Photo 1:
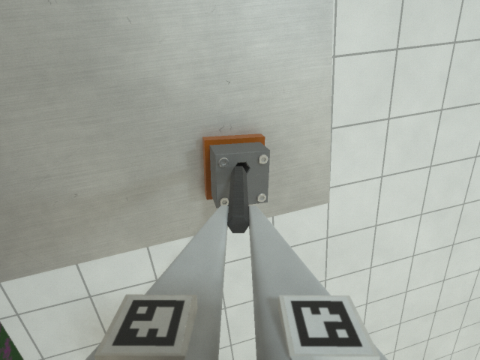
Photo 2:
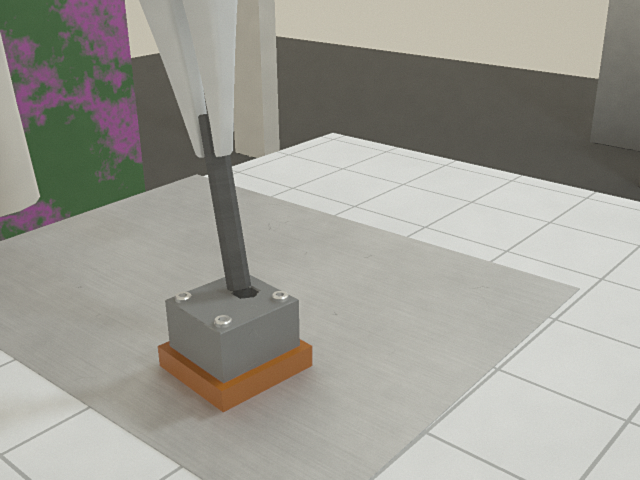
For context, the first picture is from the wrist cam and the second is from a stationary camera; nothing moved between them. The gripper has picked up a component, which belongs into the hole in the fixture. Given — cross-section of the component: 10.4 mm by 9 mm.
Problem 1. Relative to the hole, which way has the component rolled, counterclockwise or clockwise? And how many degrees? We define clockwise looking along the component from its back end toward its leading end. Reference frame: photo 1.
0°
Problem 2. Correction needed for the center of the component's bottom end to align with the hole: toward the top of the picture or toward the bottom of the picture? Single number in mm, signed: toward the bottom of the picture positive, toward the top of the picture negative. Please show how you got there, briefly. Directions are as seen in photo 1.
Leading end at (238, 172), hole at (241, 169)
Gap along the axis ≈ 1.2 mm
Pushed straight in, it lands at (238, 171)
Its miss has a component of 1.9 px toward the bottom of the picture
Scale that way ≈ 1.35 px/mm
Offset = 1.9 / 1.35 = 1.4 mm
Answer: -1.4
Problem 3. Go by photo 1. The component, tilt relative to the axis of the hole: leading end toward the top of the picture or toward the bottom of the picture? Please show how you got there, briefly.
Leading end at (238, 172)
50 mm back along its center line: (238, 202)
If it were straight, that would be at (261, 205)
The difference has a component of 4.7 px toward the top of the picture
At about 1.67 px/mm, that's 4.7 / 1.67 = 2.8 mm
Its back end leans asin(2.8 / 50) = 3° that way, so its leading end points toward the bottom of the picture
Answer: down
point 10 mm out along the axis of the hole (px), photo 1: (245, 174)
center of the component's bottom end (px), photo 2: (239, 288)
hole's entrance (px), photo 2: (245, 292)
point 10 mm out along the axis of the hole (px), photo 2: (244, 270)
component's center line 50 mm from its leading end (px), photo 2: (220, 172)
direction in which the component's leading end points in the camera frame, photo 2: [0.14, 0.97, 0.19]
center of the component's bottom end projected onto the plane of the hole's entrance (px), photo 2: (239, 291)
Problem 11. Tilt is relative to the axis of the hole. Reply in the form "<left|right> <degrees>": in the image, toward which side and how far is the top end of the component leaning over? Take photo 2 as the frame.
left 6
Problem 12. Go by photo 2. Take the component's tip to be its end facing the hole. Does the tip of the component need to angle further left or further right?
Further left
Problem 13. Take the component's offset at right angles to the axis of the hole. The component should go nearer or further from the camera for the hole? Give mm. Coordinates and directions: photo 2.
Nearer, 1.2 mm.
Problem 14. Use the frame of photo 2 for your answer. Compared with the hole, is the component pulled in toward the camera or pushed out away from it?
Pushed out
